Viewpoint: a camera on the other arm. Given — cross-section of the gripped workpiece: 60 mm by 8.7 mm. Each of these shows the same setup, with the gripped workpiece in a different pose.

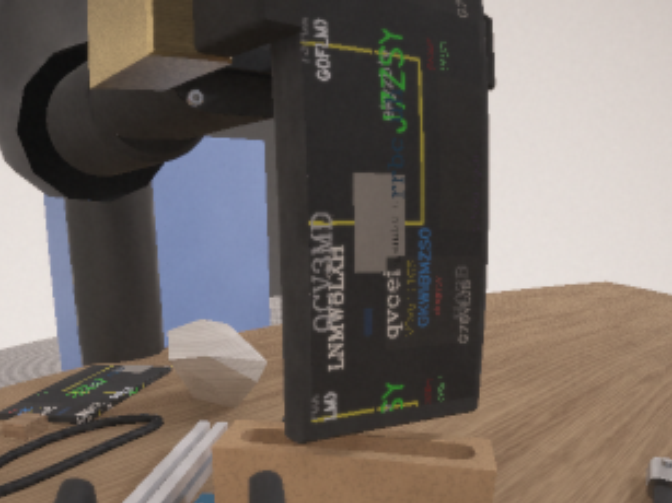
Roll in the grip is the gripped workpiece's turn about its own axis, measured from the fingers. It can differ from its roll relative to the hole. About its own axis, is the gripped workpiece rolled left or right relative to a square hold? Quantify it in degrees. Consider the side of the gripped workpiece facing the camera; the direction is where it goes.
Left, 13°
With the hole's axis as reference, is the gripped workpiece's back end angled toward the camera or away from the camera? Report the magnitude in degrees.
Toward, 1°
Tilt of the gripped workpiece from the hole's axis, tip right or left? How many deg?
0°
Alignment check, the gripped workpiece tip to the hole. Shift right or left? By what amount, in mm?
Left, 8.6 mm
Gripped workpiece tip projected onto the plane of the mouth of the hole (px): [388, 443]

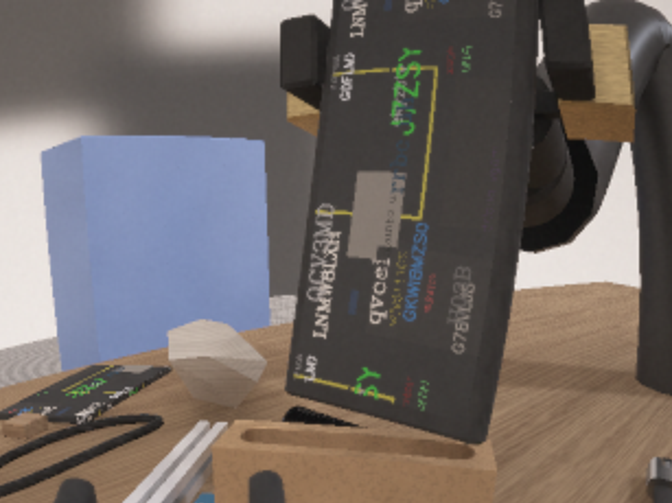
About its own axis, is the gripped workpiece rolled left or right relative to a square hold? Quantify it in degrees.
Left, 8°
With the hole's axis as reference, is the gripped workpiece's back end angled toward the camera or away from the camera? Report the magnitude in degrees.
Away, 9°
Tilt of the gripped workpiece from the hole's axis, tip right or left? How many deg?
Left, 7°
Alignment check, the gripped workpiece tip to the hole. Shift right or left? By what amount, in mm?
Left, 5.6 mm
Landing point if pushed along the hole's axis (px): [377, 443]

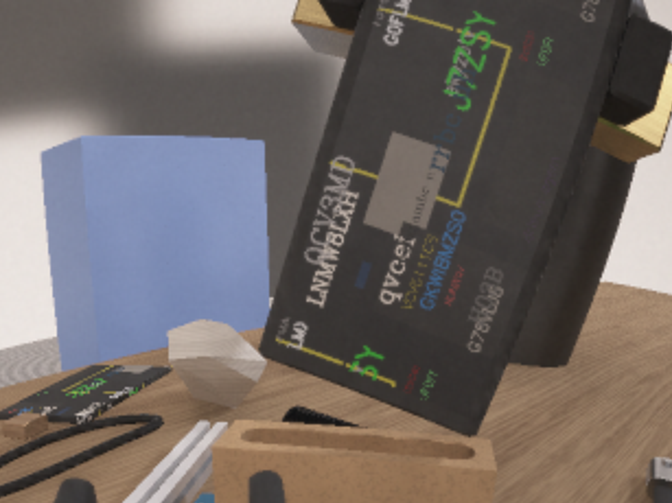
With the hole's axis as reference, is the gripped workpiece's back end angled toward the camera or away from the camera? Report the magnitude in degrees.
Toward, 1°
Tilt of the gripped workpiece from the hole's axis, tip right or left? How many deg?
Left, 18°
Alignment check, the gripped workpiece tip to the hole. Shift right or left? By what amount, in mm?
Left, 2.4 mm
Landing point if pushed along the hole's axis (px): [364, 446]

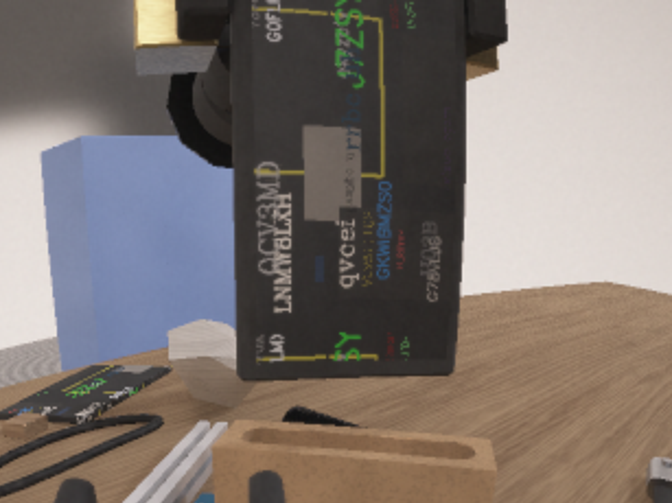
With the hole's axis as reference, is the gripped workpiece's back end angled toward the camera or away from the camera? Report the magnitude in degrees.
0°
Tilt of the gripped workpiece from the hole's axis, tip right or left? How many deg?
Left, 1°
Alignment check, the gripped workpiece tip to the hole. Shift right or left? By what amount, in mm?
Right, 2.2 mm
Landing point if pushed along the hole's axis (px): [348, 437]

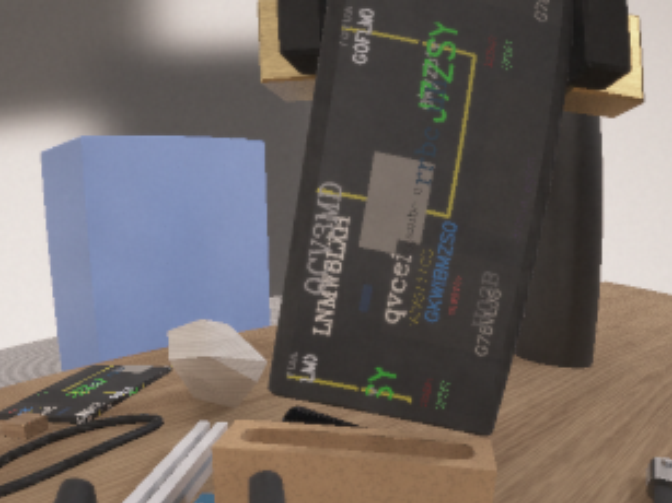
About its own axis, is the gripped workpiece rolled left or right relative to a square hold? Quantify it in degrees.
Right, 10°
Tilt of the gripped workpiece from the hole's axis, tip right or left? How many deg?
Left, 10°
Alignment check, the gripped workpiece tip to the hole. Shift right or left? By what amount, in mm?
Left, 6.4 mm
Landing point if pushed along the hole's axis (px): [380, 447]

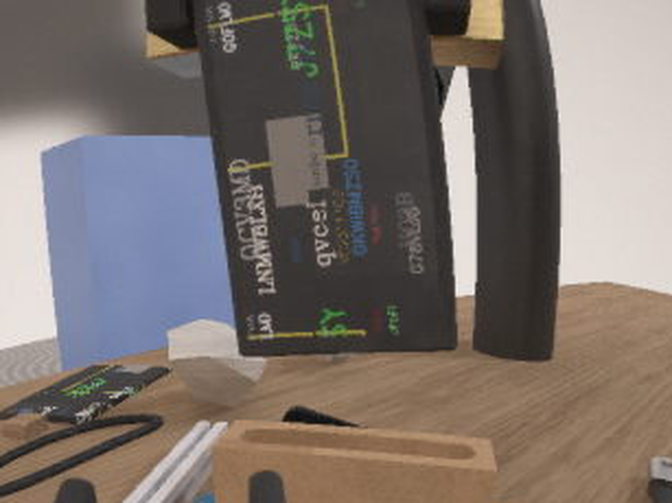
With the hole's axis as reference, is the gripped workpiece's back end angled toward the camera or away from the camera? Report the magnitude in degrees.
Away, 1°
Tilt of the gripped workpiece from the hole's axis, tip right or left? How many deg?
Right, 5°
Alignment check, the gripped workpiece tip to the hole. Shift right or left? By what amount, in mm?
Right, 3.2 mm
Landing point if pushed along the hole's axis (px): [345, 429]

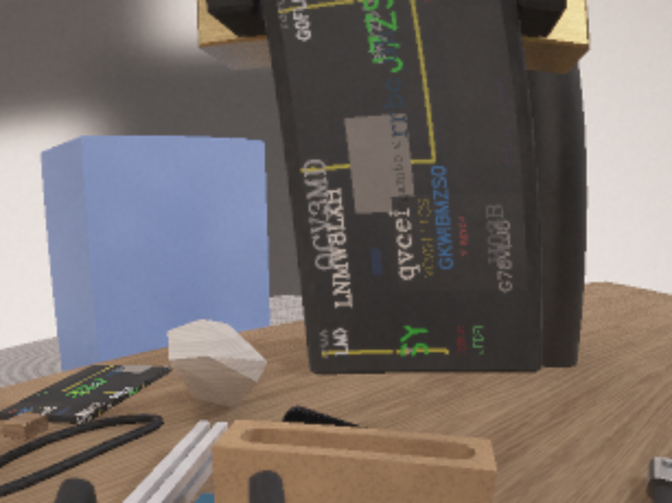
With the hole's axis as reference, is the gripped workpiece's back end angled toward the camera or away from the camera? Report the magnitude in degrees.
Toward, 2°
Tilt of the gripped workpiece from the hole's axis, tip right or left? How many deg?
Right, 5°
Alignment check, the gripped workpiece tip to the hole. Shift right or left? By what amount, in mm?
Left, 17.2 mm
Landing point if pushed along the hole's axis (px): [420, 446]

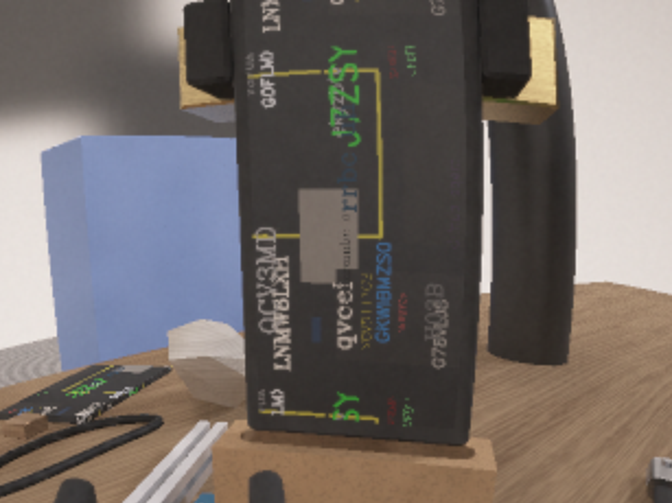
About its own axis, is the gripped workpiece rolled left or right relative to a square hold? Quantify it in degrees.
0°
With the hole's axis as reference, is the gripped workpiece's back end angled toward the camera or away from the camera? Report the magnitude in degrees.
0°
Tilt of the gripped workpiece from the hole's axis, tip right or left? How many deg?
0°
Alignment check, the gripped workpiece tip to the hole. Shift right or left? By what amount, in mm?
0.0 mm
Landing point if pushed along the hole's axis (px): [356, 441]
